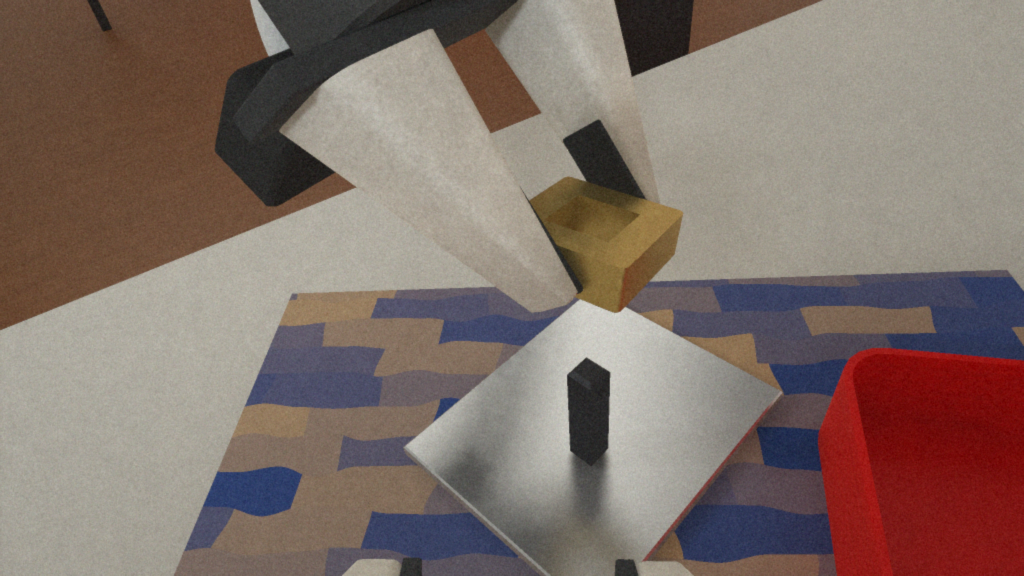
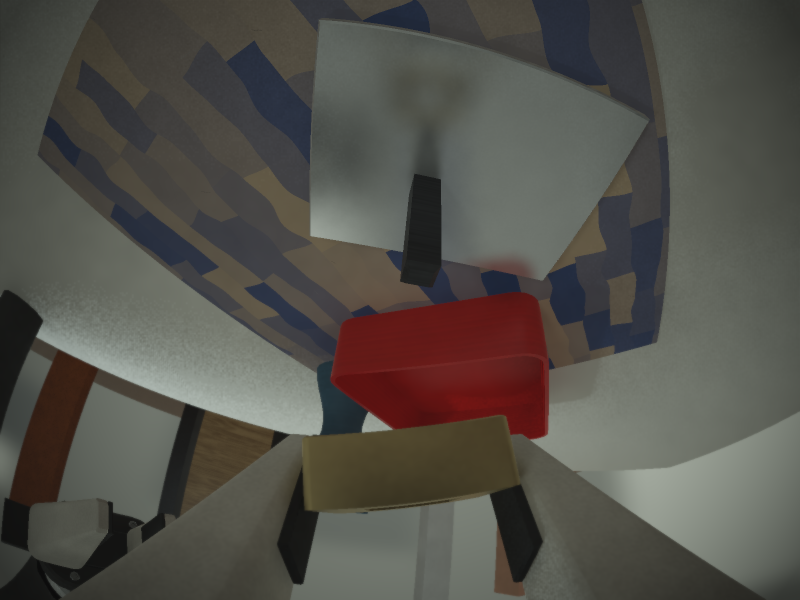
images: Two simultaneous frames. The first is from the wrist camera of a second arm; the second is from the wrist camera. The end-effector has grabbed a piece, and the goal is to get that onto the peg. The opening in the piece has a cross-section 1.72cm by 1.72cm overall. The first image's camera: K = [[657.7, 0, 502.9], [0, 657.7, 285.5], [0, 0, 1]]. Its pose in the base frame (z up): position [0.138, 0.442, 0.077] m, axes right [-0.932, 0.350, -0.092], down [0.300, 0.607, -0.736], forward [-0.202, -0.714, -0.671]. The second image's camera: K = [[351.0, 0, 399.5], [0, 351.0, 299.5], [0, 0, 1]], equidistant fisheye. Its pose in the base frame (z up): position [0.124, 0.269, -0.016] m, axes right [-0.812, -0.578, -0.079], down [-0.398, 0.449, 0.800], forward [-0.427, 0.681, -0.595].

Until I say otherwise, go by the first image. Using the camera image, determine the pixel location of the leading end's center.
(587, 259)

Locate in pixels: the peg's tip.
(588, 370)

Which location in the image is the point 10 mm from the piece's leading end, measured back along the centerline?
(591, 224)

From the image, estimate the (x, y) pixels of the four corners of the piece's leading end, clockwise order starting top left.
(493, 265), (563, 214), (676, 253), (618, 315)

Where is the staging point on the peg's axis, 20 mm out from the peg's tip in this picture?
(588, 323)

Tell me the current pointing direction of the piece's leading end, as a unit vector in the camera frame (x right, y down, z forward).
[-0.04, 0.83, 0.56]

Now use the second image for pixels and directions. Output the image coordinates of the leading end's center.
(403, 448)

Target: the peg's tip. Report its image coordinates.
(419, 278)

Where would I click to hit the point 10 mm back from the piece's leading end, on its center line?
(410, 496)

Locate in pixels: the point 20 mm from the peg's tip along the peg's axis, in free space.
(415, 344)

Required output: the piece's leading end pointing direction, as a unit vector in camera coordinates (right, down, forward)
[-0.11, -0.81, 0.57]

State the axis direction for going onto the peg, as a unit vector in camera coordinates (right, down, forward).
[0.08, -0.80, 0.59]

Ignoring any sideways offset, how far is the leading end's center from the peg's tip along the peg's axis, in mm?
44 mm

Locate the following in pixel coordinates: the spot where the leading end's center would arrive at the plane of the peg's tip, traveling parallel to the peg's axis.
(416, 279)

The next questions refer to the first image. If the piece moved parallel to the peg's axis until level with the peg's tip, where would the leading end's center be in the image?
(588, 372)

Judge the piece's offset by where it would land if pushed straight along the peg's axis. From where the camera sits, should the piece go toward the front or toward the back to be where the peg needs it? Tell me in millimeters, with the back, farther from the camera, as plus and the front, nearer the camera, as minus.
+1 mm

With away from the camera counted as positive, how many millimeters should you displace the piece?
1 mm

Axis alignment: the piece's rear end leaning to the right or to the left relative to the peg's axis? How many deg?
right, 7°

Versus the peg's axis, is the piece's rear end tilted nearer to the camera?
no

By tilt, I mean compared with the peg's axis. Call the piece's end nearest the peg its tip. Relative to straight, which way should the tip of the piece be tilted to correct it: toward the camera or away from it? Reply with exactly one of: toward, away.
away

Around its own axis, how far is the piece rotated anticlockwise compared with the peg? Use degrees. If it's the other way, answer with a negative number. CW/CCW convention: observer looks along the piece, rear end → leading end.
10

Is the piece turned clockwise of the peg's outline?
No.

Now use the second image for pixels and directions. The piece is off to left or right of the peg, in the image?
Left

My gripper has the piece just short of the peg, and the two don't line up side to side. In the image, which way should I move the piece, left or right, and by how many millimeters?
Right, 1 mm
